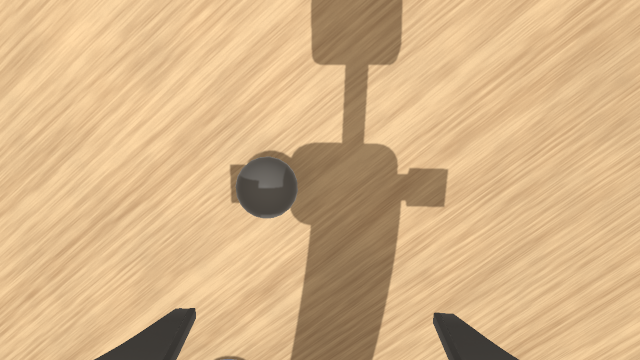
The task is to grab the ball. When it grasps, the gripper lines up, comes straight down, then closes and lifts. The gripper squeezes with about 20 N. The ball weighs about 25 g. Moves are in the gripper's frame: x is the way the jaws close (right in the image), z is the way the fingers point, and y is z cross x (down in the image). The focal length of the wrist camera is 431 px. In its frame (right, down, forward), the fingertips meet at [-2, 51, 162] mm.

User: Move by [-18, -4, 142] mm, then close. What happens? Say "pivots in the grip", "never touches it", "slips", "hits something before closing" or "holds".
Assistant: holds

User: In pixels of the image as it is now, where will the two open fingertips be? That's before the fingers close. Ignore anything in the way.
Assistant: [226, 188] and [355, 191]

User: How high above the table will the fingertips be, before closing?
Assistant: 25 mm

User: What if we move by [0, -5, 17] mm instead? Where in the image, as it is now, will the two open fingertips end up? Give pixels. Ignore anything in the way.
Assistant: [207, 277] and [423, 281]

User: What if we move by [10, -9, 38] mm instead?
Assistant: [241, 248] and [436, 252]

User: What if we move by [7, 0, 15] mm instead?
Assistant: [224, 291] and [441, 295]

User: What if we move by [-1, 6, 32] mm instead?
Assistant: [213, 283] and [411, 287]
